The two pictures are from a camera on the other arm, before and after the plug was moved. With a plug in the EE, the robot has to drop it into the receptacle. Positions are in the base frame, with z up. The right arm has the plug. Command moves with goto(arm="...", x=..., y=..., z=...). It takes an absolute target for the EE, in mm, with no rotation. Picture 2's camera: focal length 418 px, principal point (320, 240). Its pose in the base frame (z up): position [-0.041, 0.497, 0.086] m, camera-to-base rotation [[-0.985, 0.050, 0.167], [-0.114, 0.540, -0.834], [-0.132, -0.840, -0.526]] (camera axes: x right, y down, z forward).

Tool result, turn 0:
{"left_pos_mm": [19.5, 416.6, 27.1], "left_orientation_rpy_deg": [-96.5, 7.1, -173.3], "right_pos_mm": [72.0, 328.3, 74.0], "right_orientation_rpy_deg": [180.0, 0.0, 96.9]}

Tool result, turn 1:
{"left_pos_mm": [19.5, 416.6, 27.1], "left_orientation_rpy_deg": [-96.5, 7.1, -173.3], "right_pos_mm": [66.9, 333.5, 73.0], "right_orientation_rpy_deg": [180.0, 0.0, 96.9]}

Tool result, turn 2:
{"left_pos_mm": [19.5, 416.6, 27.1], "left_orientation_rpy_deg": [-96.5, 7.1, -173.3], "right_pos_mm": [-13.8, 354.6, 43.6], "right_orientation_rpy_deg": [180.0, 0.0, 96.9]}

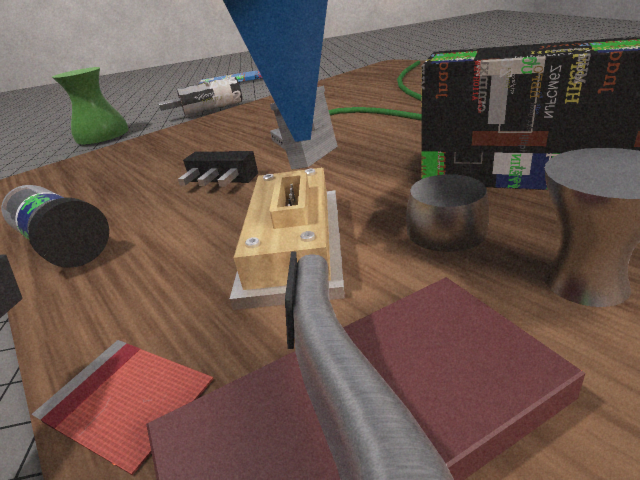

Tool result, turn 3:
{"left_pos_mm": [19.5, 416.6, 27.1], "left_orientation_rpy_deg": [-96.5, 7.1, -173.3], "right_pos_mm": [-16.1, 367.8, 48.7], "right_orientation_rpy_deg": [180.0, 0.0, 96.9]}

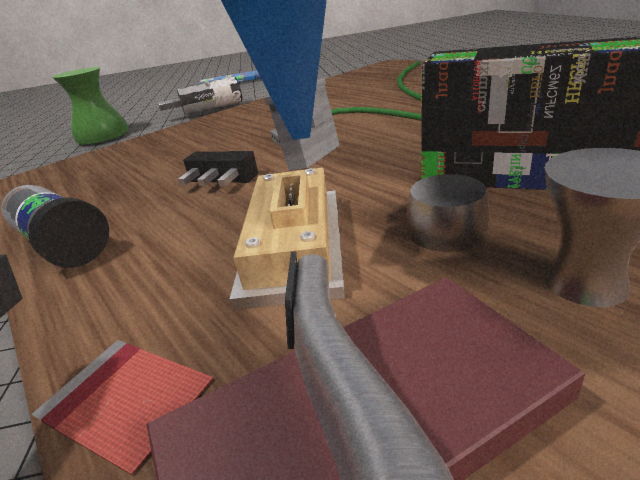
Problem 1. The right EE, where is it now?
[-16.1, 367.8, 48.7]
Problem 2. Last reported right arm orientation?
[180.0, 0.0, 96.9]
